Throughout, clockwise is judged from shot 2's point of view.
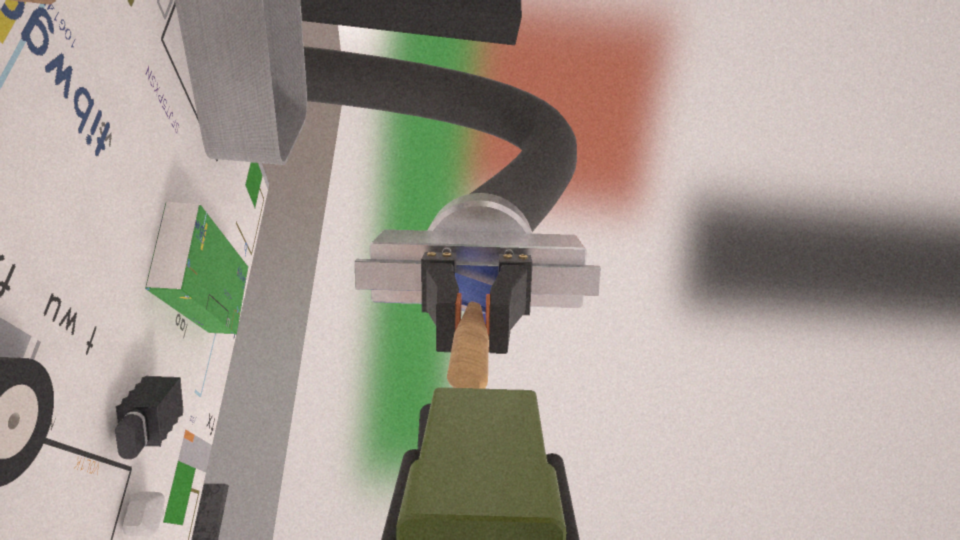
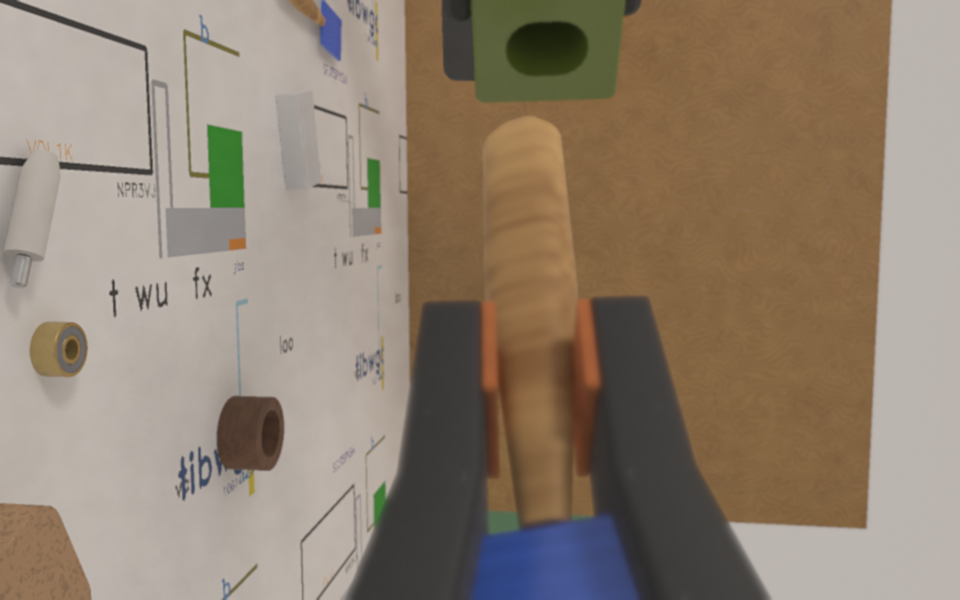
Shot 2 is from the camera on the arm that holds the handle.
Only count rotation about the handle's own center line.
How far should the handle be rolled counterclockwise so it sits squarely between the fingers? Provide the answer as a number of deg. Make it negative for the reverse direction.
-18
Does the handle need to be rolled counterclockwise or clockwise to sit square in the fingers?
clockwise
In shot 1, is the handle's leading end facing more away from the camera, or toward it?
toward
